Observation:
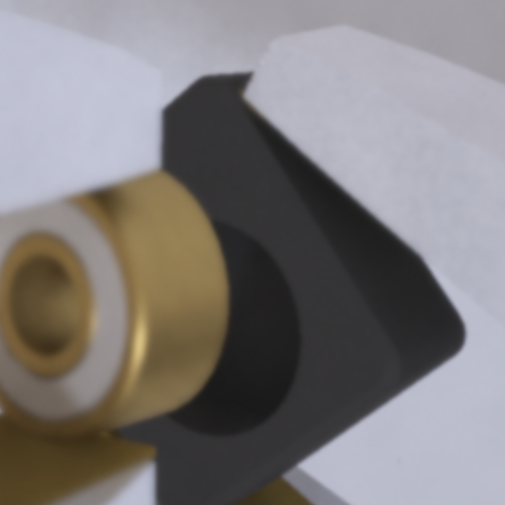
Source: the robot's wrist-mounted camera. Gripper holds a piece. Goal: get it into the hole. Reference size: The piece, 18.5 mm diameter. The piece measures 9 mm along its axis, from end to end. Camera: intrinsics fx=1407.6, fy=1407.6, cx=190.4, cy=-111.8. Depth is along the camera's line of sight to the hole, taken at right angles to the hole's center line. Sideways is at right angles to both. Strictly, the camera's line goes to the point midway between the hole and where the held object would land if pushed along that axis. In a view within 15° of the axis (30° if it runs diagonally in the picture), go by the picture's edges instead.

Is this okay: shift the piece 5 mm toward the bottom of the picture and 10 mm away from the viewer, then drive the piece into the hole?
No. Tilt the piece's back end 3° toward the bottom of the picture and 7° toward the viewer, pivoting on its leading end. Then make that move, and push it straight in.
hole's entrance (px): (207, 326)
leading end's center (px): (131, 286)
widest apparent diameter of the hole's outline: 220 px
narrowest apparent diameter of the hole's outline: 175 px
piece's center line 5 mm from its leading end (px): (85, 296)
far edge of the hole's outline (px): (126, 351)
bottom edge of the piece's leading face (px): (162, 412)
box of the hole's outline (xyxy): [121, 219, 301, 435]
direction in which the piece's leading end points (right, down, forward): [0.64, 0.08, 0.77]
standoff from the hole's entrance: 23 mm
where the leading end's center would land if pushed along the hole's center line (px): (279, 244)
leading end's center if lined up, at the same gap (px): (51, 381)
